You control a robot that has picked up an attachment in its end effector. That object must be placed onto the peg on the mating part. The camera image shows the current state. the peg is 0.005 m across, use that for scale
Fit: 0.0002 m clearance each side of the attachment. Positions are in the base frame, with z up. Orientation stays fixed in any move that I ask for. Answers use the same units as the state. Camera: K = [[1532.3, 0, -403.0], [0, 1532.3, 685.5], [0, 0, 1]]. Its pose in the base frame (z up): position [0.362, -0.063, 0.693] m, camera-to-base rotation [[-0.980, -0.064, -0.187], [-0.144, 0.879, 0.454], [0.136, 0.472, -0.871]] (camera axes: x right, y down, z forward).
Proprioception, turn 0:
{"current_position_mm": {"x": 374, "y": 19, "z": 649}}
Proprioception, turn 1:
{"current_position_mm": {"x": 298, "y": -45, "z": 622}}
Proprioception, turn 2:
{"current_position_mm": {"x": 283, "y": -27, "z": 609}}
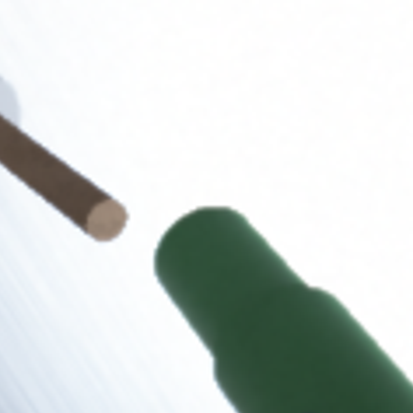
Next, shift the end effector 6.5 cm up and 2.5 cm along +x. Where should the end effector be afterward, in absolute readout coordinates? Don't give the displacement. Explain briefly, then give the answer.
Now at {"x": 283, "y": -27, "z": 609}
Move by {"x": 25, "y": 0, "z": 65}
x: 283 + 25 = 308
y: -27 + 0 = -27
z: 609 + 65 = 674
Answer: {"x": 308, "y": -27, "z": 674}
